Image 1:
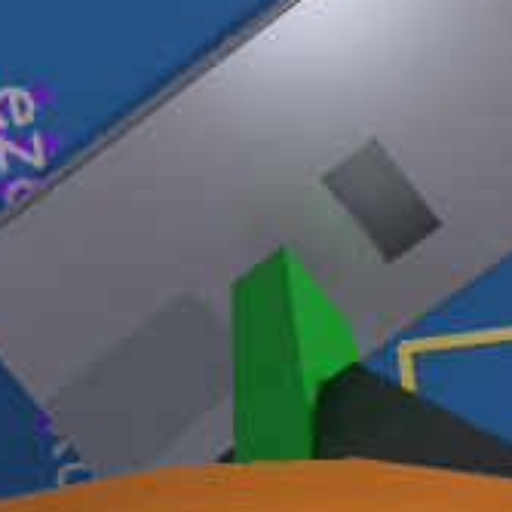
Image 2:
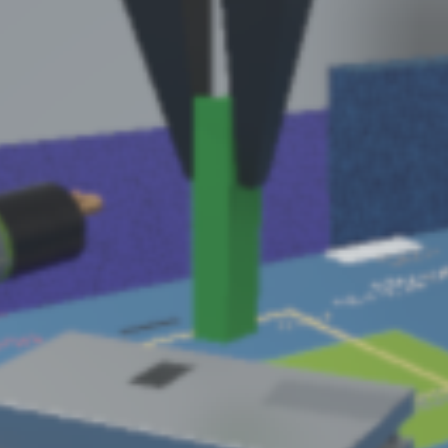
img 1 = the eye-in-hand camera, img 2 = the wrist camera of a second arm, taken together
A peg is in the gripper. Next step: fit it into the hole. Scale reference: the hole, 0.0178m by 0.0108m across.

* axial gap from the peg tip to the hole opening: 13.0 mm
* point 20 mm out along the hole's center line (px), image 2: (155, 301)
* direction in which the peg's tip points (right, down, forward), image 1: [-0.06, -0.27, 0.96]
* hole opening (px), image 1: (381, 201)
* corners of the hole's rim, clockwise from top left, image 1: (320, 177), (375, 136), (442, 225), (387, 265)
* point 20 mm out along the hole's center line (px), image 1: (390, 231)
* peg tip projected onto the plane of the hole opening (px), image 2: (228, 383)
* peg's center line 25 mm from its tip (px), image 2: (227, 237)
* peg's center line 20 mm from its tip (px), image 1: (300, 365)
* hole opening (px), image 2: (161, 374)
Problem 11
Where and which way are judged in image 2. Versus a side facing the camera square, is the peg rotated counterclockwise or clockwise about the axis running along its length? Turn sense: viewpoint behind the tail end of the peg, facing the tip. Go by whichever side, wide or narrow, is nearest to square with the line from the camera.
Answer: clockwise
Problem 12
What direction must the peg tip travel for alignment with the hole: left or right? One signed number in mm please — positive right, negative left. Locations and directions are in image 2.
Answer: -17.1
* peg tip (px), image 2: (225, 335)
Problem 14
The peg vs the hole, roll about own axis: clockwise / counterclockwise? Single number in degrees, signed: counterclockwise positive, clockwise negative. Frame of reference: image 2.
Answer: 0
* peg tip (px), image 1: (292, 305)
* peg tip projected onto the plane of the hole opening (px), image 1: (292, 281)
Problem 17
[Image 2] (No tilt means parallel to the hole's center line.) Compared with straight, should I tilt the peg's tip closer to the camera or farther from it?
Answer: Farther from the camera.
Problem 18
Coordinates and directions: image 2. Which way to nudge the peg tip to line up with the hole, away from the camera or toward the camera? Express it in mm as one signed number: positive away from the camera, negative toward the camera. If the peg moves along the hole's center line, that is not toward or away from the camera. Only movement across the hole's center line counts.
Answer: +8.4
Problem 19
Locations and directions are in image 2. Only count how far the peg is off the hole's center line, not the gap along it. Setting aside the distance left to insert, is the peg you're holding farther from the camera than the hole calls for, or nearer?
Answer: Nearer
